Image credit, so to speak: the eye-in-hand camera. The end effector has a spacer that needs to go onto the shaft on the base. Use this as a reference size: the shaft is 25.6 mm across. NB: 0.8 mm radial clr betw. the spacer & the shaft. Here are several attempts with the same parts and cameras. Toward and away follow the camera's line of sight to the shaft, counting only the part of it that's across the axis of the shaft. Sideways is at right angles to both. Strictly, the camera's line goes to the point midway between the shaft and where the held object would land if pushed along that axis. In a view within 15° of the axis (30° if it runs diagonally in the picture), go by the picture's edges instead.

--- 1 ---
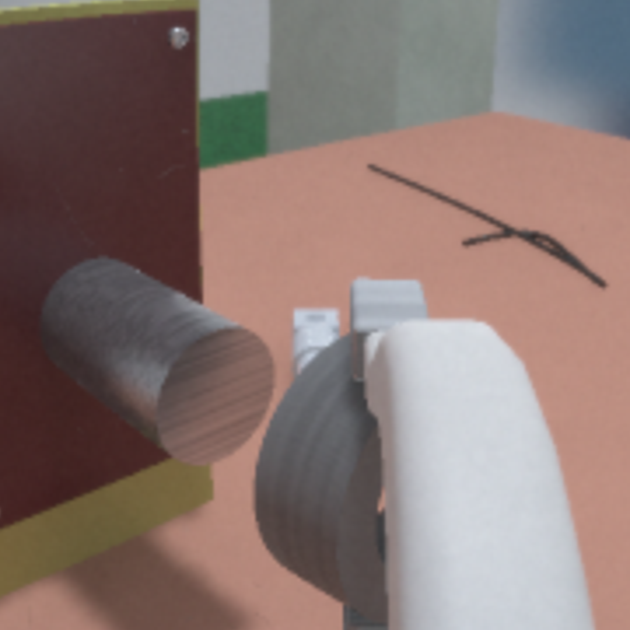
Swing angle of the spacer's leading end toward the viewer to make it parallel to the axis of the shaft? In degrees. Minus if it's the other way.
3.6
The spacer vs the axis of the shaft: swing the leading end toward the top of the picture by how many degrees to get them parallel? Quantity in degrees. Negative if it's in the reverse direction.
3.6
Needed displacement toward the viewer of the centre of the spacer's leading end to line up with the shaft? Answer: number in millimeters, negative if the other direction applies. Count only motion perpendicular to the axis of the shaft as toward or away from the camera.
3.8
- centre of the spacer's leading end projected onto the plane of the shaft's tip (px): (242, 387)
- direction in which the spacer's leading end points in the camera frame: [-0.73, -0.18, 0.67]

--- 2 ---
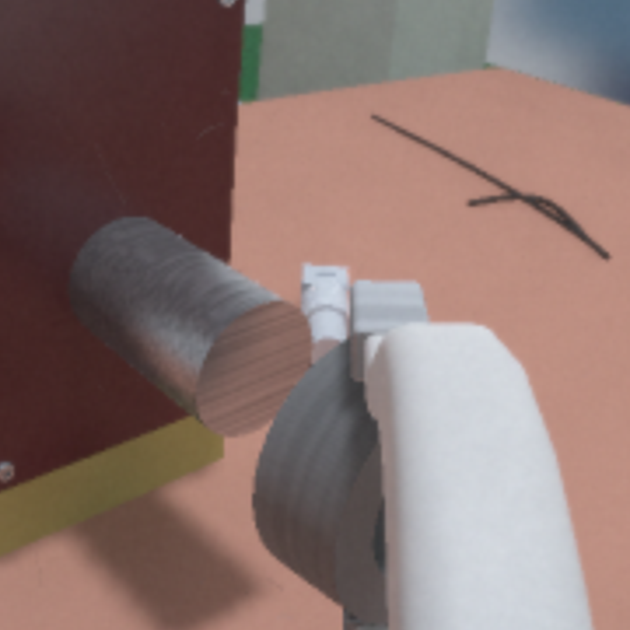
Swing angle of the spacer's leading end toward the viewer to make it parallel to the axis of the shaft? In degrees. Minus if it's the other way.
4.9
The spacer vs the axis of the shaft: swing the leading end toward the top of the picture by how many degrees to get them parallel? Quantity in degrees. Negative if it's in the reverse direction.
3.0
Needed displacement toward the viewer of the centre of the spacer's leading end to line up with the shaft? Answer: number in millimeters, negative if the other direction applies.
1.1
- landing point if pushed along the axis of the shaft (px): (255, 380)
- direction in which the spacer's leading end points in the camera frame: [-0.71, -0.26, 0.65]

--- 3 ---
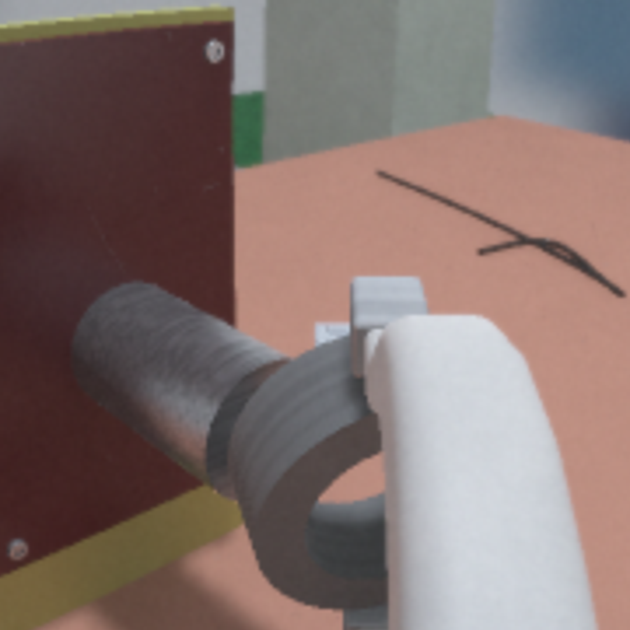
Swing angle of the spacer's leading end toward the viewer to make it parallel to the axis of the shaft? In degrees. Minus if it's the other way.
14.2
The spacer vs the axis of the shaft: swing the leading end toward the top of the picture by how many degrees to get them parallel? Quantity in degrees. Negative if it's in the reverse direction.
-24.9
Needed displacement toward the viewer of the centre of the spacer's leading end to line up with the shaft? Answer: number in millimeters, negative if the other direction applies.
1.3
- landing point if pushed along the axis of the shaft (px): (290, 401)
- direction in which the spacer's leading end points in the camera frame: [-0.34, -0.48, 0.81]

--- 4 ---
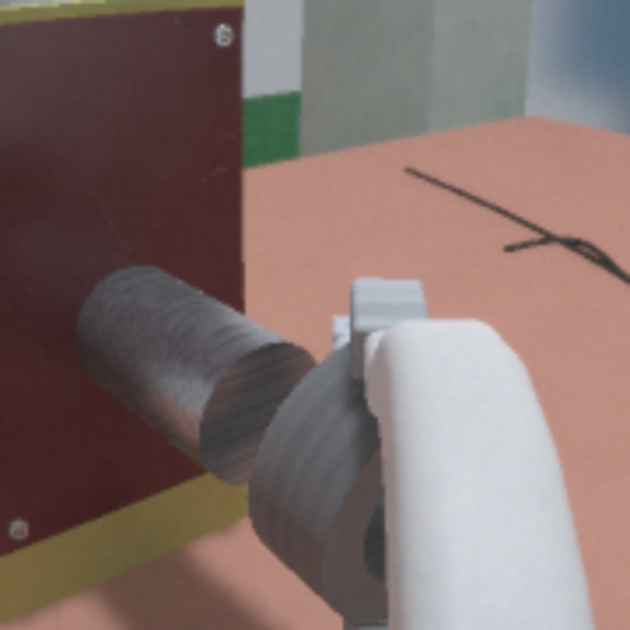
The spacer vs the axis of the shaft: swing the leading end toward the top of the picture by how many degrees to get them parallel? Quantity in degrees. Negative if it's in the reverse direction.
-5.2
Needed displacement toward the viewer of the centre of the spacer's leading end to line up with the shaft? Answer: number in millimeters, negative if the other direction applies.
3.6
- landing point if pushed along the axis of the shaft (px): (288, 405)
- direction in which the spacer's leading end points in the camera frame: [-0.67, -0.36, 0.65]

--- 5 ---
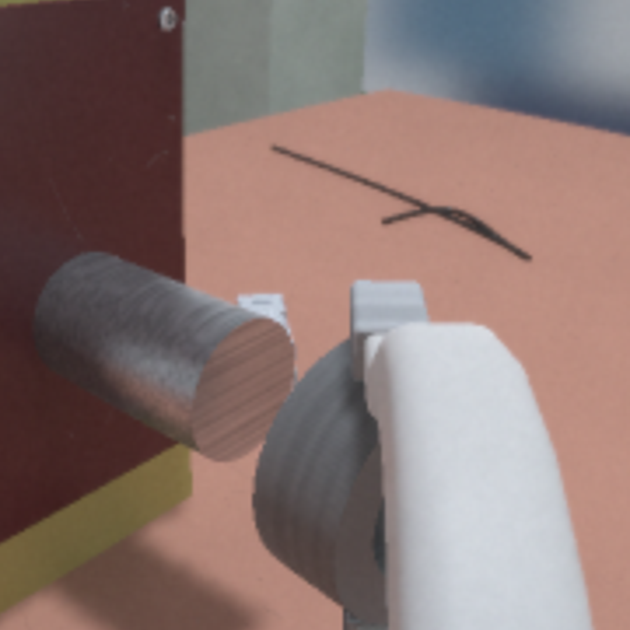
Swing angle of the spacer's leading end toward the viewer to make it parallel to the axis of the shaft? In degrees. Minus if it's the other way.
9.0
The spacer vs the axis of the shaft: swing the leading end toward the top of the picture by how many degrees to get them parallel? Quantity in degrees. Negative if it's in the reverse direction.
-5.3
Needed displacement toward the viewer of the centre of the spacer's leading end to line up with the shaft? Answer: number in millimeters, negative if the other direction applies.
1.3
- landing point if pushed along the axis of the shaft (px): (246, 401)
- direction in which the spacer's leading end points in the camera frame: [-0.71, -0.26, 0.65]

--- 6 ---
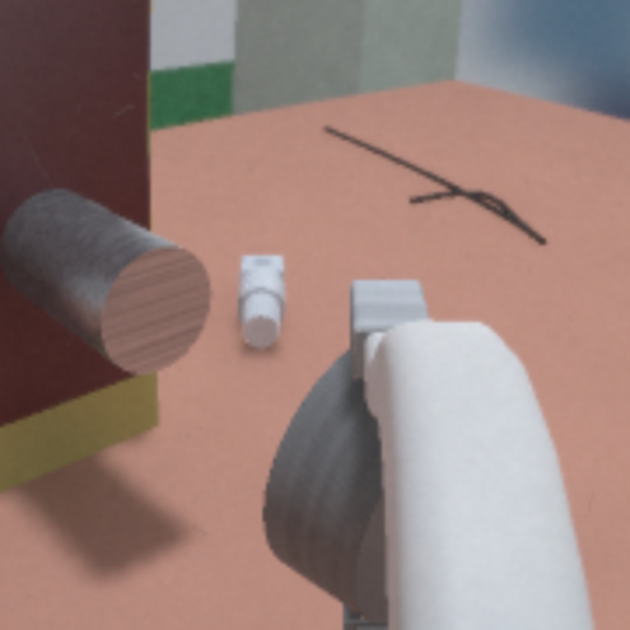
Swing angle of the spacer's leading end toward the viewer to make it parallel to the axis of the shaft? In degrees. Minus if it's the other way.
-3.9
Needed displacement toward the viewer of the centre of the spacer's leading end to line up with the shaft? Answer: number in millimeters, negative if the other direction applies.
2.5
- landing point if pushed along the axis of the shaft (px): (158, 329)
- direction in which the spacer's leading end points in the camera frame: [-0.78, -0.32, 0.54]

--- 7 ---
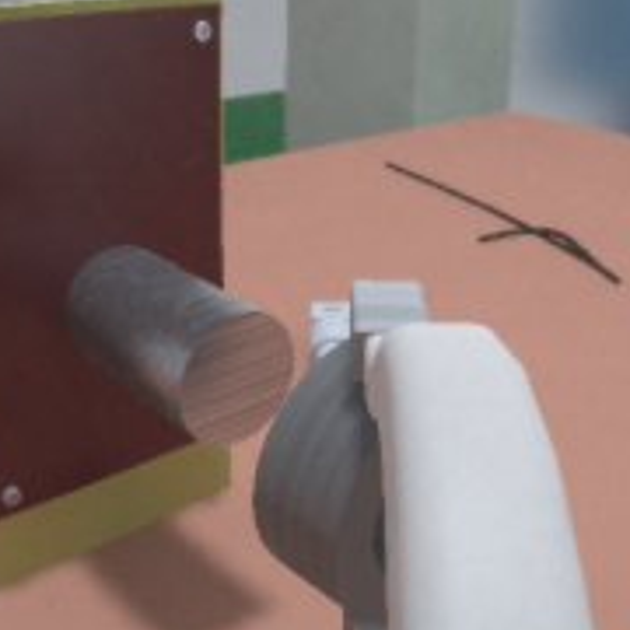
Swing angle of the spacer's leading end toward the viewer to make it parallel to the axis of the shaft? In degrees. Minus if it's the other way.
0.0
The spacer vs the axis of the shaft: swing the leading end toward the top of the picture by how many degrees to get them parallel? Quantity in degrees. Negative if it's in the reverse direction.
0.0
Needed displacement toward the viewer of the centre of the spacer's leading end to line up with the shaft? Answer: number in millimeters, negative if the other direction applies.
0.0
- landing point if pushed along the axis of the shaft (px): (239, 380)
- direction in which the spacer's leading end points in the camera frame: [-0.71, -0.26, 0.65]

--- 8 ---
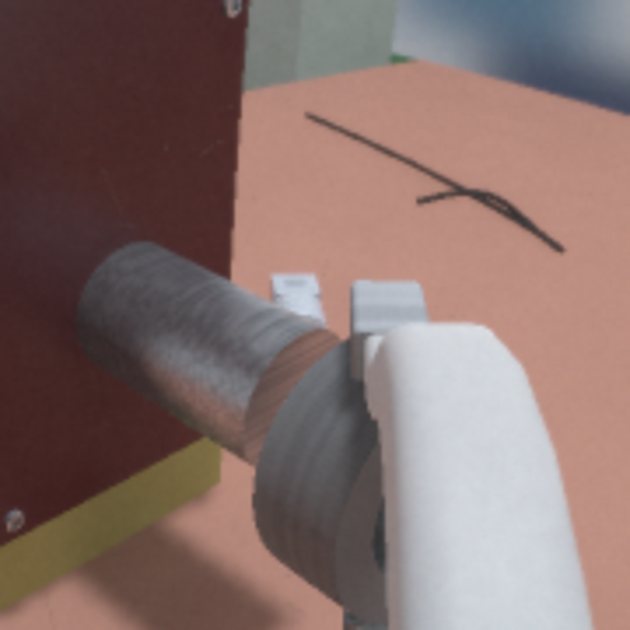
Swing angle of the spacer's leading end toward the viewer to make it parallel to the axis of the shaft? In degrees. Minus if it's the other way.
10.1
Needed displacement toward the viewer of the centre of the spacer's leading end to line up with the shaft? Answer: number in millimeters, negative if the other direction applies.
-0.5
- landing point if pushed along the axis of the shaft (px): (288, 413)
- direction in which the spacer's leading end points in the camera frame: [-0.71, -0.26, 0.65]
